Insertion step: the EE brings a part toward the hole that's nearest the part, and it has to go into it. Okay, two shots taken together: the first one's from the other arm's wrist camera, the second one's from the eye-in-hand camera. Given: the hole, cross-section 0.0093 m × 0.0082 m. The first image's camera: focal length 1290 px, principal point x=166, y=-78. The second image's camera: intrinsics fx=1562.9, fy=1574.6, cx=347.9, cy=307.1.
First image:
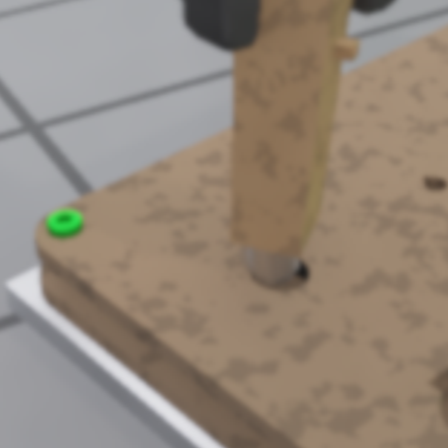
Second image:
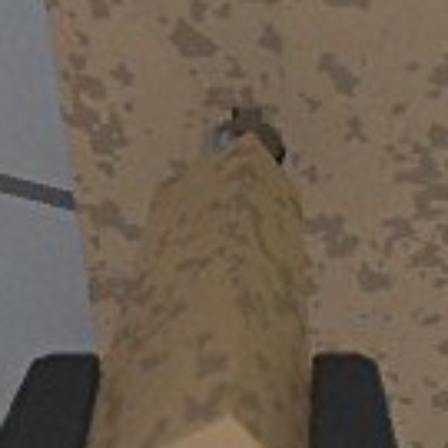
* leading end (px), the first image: x=272, y=274
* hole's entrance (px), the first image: x=281, y=272
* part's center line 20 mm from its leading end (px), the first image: x=283, y=147
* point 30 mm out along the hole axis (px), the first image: x=276, y=86
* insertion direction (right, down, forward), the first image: [0.05, 0.93, 0.35]
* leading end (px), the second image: x=233, y=149
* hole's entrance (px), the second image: x=248, y=148
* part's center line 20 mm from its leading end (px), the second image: x=221, y=258
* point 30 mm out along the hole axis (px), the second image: x=194, y=316
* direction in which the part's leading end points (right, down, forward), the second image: [0.01, -0.65, 0.76]
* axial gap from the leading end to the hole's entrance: 0.5 mm
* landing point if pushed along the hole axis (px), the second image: x=234, y=146
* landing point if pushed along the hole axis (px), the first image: x=272, y=277
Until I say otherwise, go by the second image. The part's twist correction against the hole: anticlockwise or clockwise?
The twist correction is clockwise.
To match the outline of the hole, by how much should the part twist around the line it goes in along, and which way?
Clockwise, 32°.
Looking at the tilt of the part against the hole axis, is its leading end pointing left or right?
left
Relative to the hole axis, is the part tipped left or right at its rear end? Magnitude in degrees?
7° right
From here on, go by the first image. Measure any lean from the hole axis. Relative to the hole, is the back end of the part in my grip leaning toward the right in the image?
Yes
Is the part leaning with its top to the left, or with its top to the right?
Top to the right
